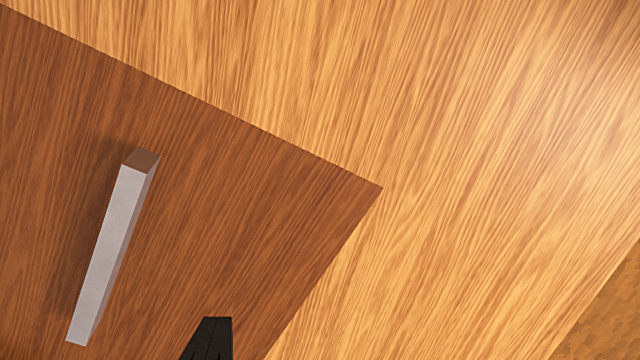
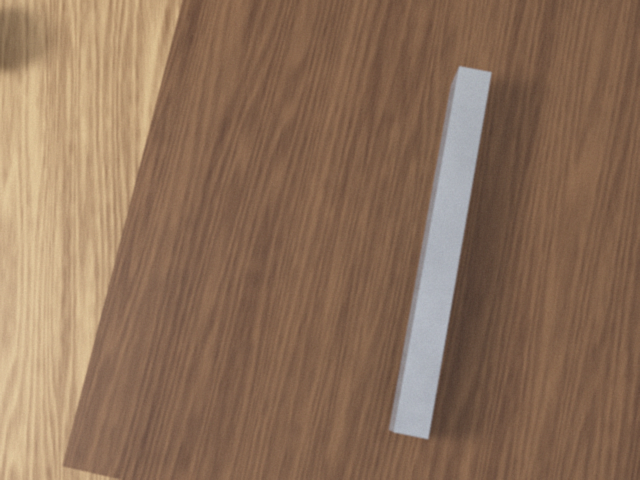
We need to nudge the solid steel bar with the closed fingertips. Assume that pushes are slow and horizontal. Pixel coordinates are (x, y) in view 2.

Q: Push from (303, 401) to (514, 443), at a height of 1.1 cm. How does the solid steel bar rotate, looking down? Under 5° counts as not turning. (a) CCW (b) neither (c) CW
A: a
